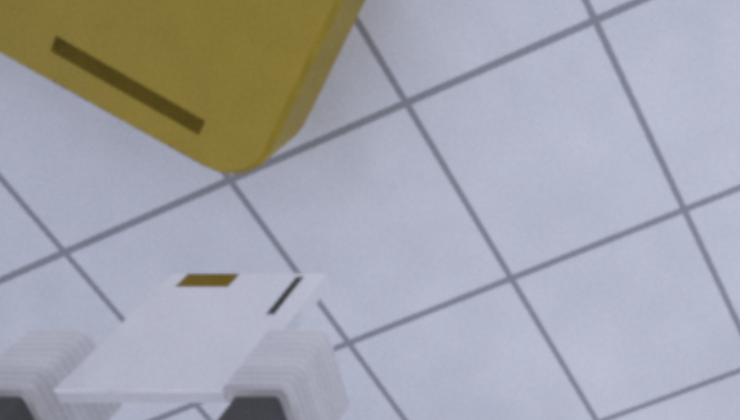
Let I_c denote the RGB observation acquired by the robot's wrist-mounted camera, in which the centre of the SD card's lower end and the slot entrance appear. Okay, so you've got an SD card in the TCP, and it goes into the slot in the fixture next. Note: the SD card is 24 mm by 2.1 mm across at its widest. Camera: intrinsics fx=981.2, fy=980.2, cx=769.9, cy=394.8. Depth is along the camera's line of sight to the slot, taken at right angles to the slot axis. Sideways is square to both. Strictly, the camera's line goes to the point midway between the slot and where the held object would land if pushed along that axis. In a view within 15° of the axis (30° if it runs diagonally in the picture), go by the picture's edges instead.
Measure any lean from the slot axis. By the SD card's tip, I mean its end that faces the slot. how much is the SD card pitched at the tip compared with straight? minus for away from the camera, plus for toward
+4°
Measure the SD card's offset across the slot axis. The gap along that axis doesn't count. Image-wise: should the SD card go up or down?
Up
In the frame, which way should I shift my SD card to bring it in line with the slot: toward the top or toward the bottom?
top
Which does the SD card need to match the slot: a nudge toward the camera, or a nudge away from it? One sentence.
It needs a nudge away from the camera.
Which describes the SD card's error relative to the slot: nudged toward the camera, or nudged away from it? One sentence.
It's nudged toward the camera.
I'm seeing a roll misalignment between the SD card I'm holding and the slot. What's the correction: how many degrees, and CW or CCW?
36° CW
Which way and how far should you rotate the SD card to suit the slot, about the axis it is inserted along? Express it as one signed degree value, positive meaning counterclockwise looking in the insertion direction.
-36°
